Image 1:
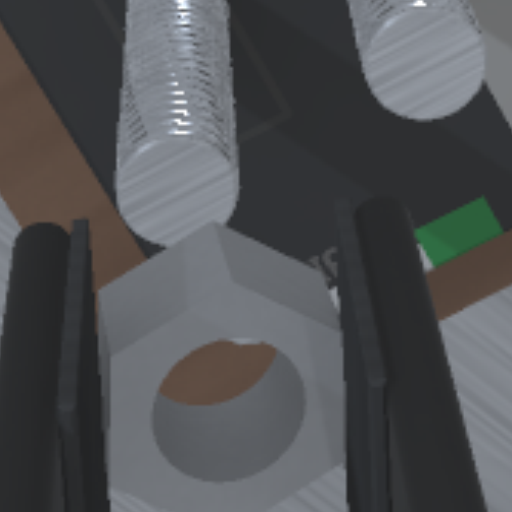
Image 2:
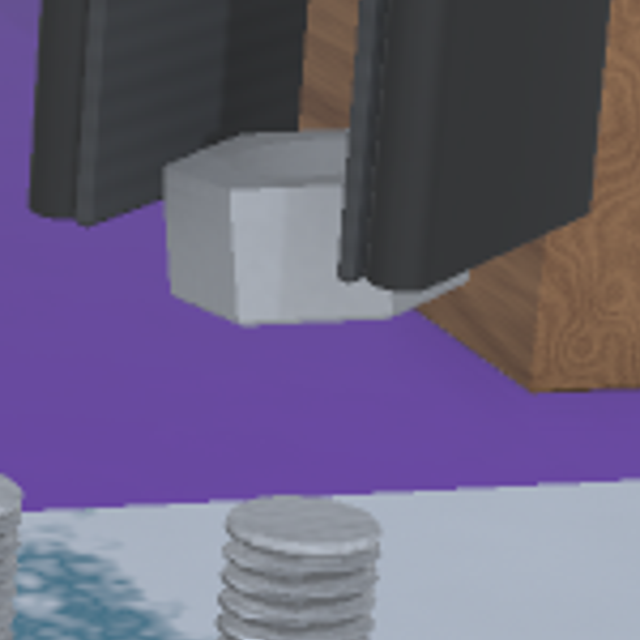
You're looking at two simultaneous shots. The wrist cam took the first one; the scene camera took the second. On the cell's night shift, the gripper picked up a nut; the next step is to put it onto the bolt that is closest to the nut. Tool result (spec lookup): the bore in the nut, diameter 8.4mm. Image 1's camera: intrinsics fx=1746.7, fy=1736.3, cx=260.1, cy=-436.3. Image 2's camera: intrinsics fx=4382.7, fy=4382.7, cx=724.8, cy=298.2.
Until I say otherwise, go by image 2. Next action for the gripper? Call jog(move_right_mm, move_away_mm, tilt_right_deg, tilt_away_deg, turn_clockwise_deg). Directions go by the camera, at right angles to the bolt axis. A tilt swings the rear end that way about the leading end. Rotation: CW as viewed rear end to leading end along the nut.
jog(0.3, -3.2, 9, -2, 0)
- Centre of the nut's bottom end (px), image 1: [208, 338]
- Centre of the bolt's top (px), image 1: [176, 193]
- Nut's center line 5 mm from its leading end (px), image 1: [223, 390]
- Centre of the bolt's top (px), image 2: [304, 519]
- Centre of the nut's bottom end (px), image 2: [320, 291]
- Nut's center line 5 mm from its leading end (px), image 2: [314, 193]
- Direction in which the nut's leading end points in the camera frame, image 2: [0.04, 0.97, 0.25]
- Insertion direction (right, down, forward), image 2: [-0.11, 0.96, 0.27]
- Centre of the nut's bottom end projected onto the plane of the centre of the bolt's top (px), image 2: [301, 498]
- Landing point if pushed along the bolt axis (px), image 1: [205, 231]
